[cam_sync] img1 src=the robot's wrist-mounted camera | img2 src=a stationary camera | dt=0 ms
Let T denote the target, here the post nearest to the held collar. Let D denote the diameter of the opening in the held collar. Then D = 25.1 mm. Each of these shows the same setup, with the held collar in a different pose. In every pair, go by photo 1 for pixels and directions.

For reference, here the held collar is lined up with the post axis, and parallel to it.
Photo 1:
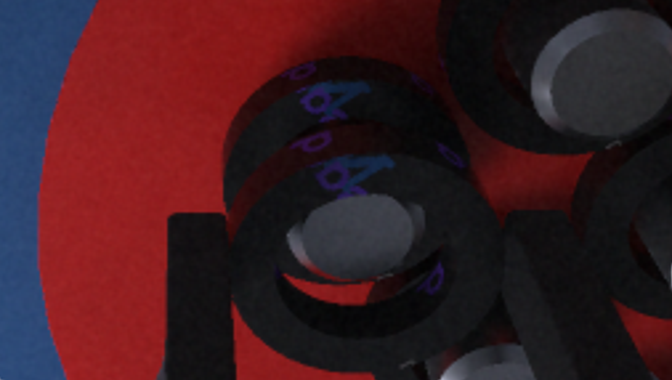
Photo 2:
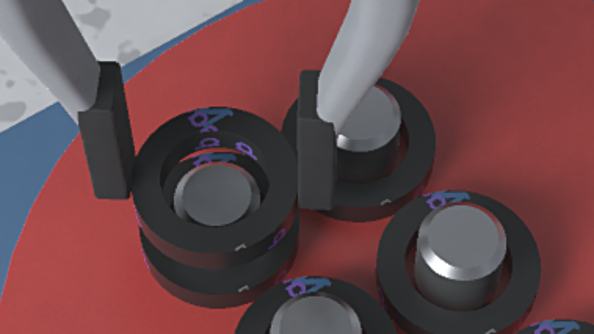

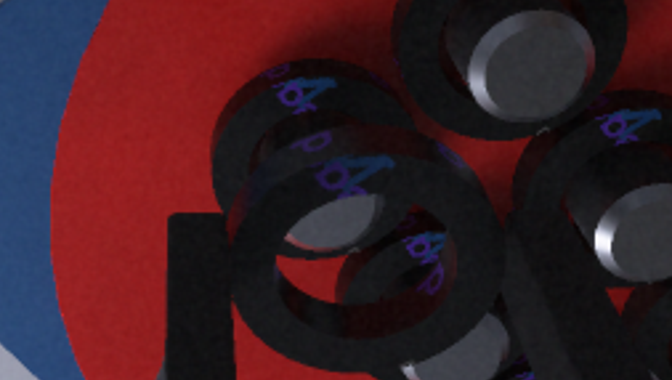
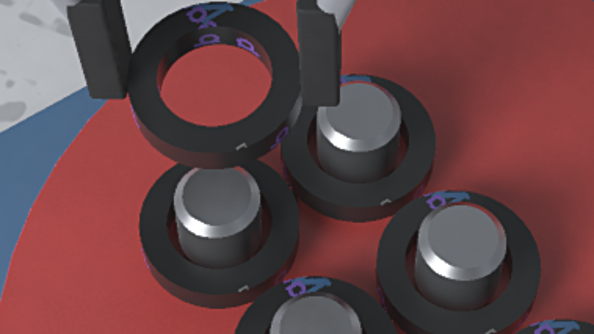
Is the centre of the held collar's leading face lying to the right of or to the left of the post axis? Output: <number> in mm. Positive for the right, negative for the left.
3
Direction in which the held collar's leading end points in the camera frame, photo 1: [0.05, -0.47, 0.88]

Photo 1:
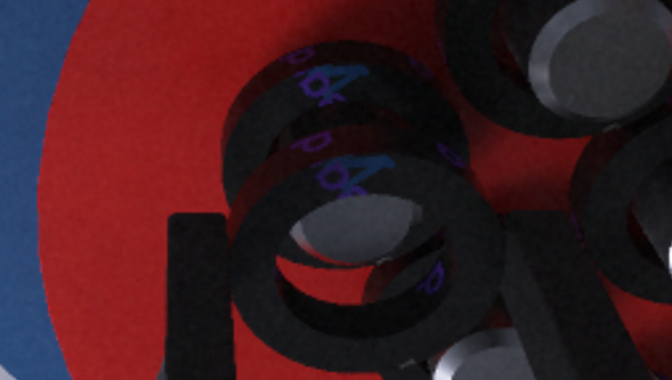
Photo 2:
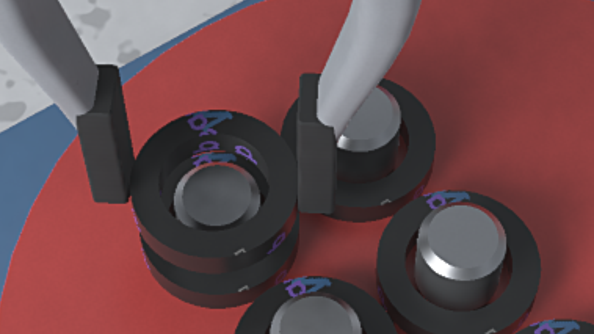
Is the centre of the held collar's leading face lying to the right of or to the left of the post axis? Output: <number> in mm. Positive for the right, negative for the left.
0
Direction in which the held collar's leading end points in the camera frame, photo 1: [0.05, -0.47, 0.88]
